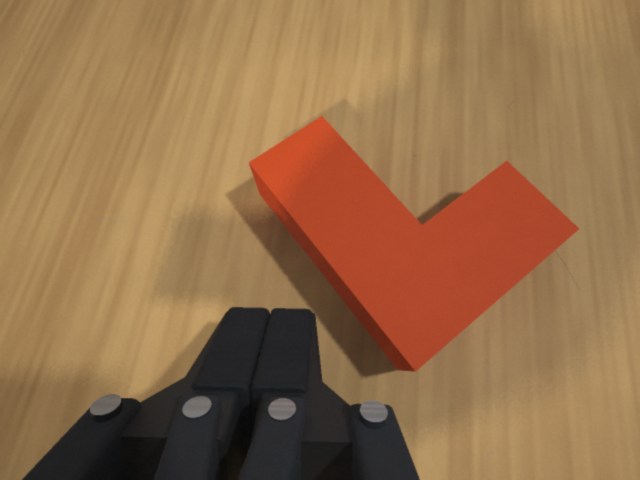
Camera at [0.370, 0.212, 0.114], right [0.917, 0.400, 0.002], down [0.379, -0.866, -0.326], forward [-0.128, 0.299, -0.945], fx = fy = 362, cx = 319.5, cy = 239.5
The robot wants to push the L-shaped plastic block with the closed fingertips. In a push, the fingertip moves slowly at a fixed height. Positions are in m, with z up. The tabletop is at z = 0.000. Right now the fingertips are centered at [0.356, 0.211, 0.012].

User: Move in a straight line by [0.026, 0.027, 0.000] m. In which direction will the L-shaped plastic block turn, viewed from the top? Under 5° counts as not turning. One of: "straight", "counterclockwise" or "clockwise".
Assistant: counterclockwise

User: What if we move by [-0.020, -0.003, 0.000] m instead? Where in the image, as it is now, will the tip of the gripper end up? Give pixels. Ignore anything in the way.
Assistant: [201, 327]

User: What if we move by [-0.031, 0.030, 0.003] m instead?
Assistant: [220, 203]

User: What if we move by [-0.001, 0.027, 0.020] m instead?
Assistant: [308, 235]

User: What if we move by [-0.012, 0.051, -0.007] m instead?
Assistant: [309, 187]
